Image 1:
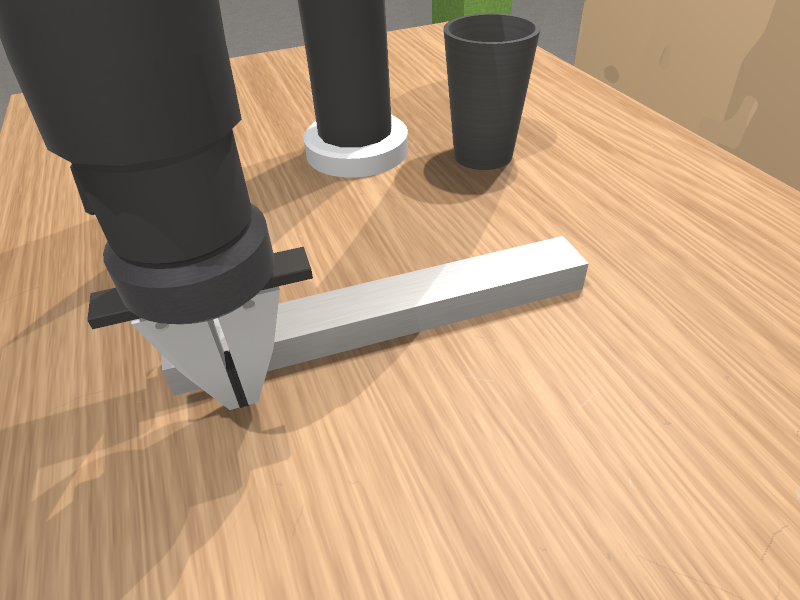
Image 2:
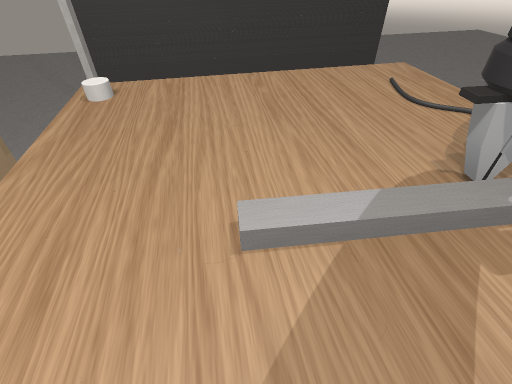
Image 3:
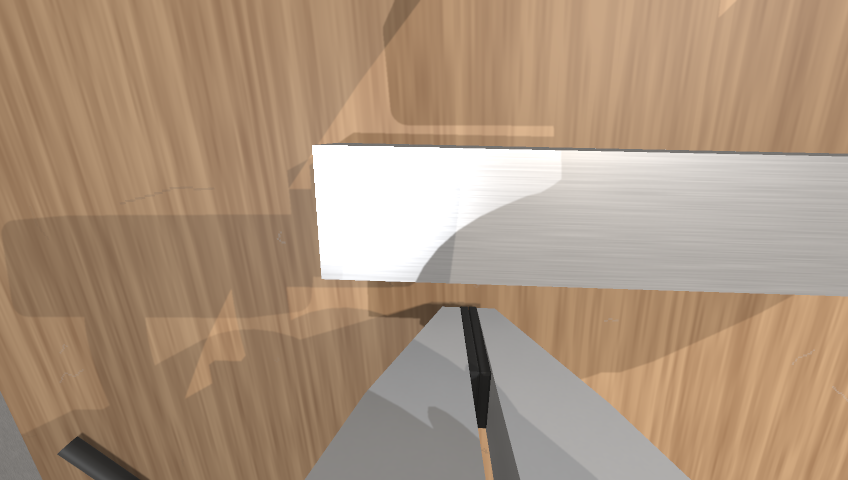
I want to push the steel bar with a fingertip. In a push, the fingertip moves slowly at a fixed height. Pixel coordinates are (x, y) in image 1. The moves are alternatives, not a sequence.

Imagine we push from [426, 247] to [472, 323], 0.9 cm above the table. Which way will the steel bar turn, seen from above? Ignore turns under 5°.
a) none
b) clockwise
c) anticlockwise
b

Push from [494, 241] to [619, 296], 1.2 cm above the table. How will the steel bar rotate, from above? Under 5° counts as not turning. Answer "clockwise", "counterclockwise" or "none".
clockwise

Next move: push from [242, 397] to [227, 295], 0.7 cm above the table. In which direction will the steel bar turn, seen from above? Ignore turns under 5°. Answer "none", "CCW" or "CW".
CW

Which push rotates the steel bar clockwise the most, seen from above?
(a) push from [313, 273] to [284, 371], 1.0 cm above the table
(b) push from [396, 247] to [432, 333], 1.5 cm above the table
(b)
